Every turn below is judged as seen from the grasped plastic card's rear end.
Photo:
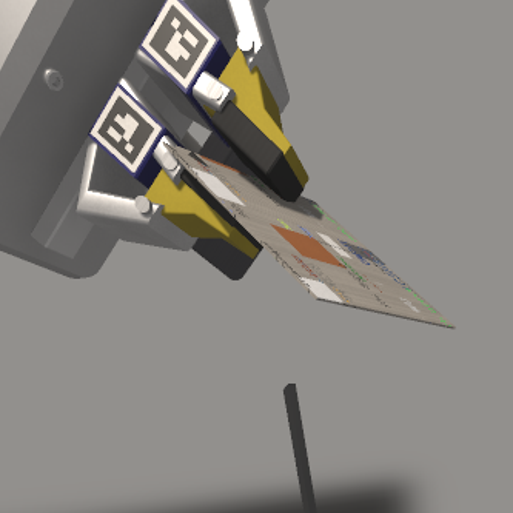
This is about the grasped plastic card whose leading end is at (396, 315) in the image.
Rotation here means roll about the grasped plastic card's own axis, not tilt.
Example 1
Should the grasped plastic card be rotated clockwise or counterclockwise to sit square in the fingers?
counterclockwise

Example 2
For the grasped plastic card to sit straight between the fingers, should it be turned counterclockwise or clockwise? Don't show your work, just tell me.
counterclockwise

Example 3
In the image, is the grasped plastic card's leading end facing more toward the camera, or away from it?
toward
